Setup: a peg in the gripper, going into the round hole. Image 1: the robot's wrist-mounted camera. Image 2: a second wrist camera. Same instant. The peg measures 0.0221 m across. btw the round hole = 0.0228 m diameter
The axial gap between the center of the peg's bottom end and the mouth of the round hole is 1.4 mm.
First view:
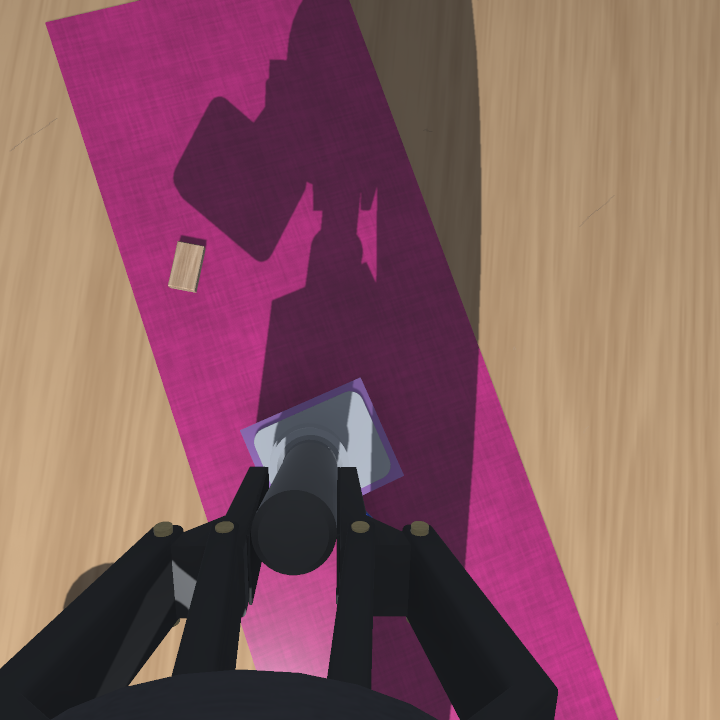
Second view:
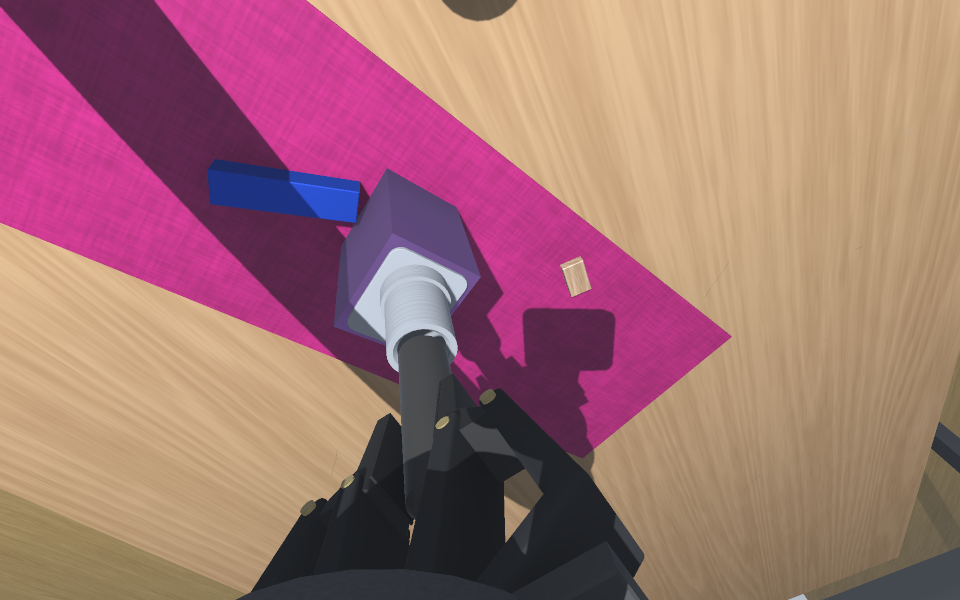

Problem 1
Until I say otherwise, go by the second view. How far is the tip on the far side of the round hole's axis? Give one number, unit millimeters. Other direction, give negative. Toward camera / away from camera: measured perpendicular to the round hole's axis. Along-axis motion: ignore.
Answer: -0.2
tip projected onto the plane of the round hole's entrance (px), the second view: [422, 351]
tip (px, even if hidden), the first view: [310, 468]
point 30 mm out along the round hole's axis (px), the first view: [311, 474]
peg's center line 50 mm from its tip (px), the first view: [301, 501]
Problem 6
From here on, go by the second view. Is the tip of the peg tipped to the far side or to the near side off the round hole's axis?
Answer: far side
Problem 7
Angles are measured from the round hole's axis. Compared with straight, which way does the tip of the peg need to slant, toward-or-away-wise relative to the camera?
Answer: Toward the camera
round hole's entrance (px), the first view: [310, 467]
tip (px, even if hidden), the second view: [422, 353]
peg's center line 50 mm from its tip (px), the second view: [432, 430]
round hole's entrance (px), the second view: [422, 351]
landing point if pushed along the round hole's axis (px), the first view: [310, 468]
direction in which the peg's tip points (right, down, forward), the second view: [-0.18, -0.46, 0.87]
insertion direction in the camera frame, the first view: [-0.11, 0.12, 0.99]
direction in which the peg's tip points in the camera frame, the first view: [-0.04, 0.00, 1.00]
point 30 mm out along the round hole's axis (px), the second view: [429, 400]
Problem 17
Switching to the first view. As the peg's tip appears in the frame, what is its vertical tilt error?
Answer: Tip tilted up
